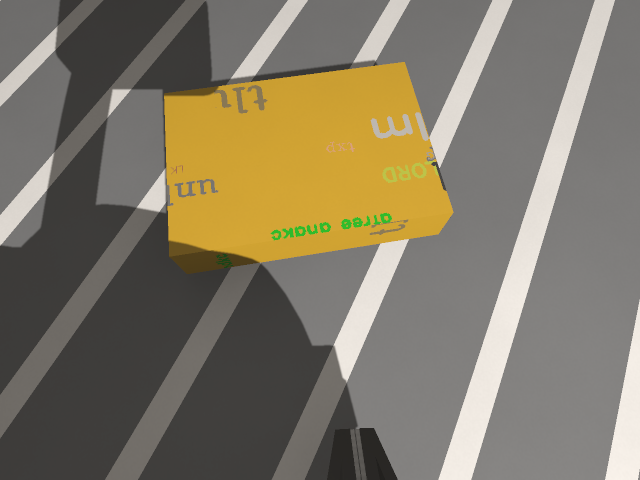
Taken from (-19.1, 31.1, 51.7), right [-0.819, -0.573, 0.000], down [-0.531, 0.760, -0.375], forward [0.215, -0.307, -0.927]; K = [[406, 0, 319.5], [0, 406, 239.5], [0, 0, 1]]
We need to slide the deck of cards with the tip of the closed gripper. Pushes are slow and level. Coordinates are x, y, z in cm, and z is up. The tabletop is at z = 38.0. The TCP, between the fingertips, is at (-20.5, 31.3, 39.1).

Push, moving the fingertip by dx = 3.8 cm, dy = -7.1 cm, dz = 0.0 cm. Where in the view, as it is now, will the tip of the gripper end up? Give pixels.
(375, 189)

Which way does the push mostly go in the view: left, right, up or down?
up

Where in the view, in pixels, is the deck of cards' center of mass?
(300, 163)

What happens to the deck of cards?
It slides, and turns counterclockwise by about 20° (seen from above).
